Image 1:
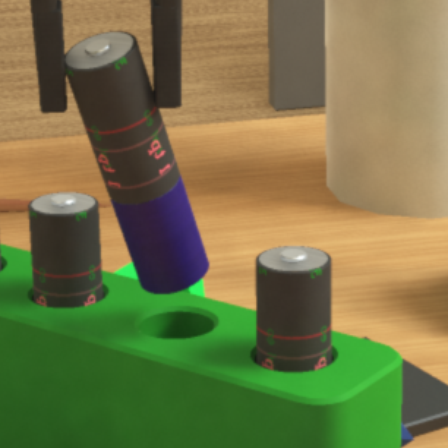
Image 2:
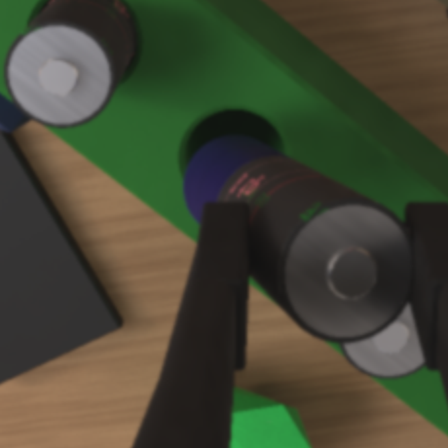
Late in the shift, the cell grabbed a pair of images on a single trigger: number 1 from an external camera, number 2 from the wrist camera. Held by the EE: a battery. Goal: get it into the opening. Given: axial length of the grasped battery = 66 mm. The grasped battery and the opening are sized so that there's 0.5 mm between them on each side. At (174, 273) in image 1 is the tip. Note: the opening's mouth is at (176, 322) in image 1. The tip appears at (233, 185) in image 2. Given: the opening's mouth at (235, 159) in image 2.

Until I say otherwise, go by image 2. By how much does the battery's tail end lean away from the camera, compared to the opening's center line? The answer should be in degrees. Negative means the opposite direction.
-12
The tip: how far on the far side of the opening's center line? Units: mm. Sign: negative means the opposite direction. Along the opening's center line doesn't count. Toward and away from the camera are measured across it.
0
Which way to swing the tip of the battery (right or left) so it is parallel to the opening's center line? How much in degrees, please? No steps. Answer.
Right, 14°
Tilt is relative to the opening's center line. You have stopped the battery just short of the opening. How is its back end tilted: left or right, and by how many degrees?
Right, 14°
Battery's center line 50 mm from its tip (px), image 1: (117, 104)
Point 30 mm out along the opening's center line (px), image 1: (173, 211)
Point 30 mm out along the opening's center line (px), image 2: (229, 220)
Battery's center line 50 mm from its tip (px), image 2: (314, 245)
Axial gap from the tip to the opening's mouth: 13 mm
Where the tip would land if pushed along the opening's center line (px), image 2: (235, 160)
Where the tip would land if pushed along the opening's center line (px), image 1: (176, 321)
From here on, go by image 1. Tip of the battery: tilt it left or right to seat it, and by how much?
Left by 14°
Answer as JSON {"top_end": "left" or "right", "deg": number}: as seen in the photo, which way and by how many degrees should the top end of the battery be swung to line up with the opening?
{"top_end": "right", "deg": 14}
